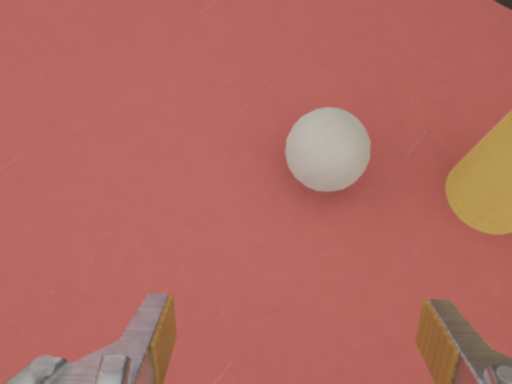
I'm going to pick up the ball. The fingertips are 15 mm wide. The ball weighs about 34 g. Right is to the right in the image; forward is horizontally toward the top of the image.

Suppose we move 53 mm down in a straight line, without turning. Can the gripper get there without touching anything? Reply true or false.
true
